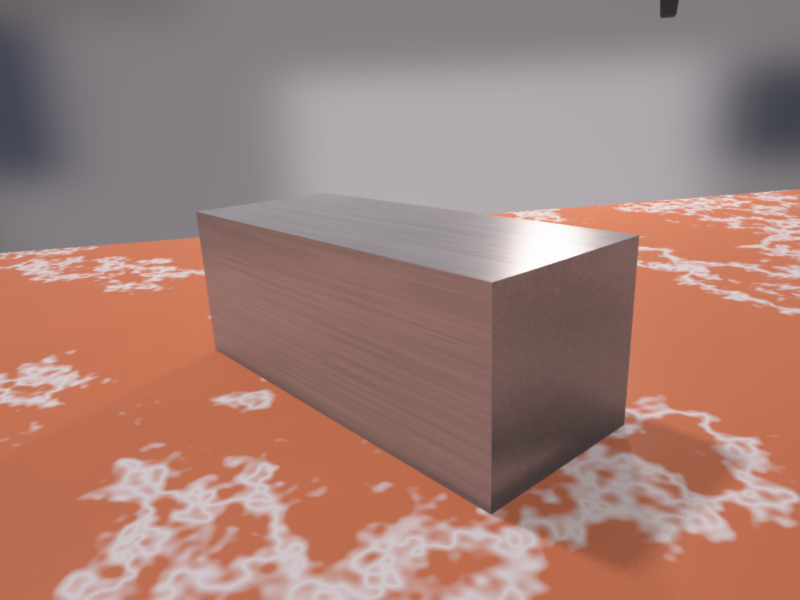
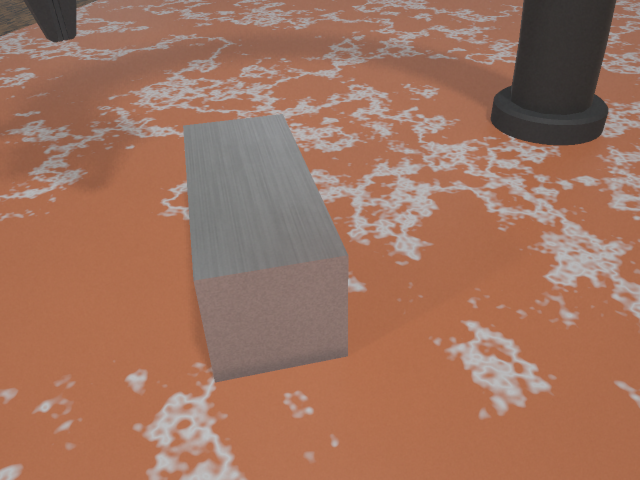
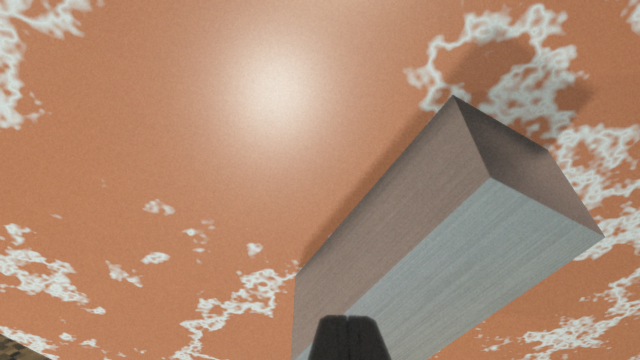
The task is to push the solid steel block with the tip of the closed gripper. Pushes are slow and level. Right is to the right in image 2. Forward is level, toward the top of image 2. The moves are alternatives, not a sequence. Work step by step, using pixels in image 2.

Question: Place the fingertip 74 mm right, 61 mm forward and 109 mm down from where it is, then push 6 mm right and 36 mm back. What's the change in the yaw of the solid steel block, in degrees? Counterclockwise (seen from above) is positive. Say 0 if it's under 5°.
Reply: Center of mass: [254, 225]
Path: [247, 172] to [250, 198]
Looking along the push, its line passes 1 mm right of the center of mass.
That leaves almost no lever to turn it.
Answer: 0

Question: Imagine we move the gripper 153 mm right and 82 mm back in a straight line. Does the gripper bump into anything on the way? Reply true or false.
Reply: Path of the gripper's tip: [62, 40] to [385, 89]
Height above the table: 120 mm to 120 mm
Nothing is in the way.
Answer: false
